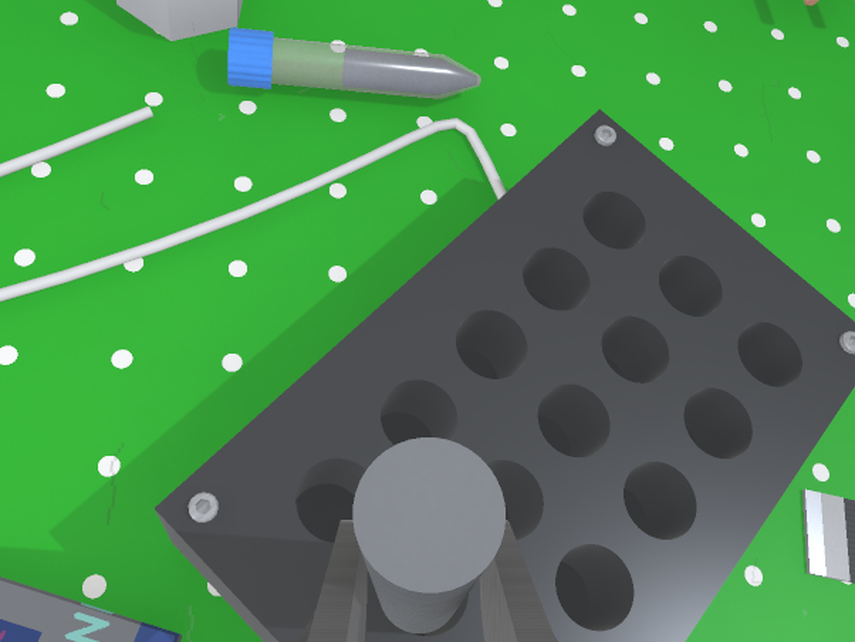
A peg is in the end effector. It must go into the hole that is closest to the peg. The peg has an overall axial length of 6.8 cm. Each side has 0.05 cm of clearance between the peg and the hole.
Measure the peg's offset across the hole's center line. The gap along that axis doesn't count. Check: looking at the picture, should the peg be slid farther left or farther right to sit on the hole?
Farther right

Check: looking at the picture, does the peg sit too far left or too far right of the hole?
Too far left

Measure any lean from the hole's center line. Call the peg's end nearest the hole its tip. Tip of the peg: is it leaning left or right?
Right.

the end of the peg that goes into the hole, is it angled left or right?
right

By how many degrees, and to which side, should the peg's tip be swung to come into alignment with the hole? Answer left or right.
10 degrees, left
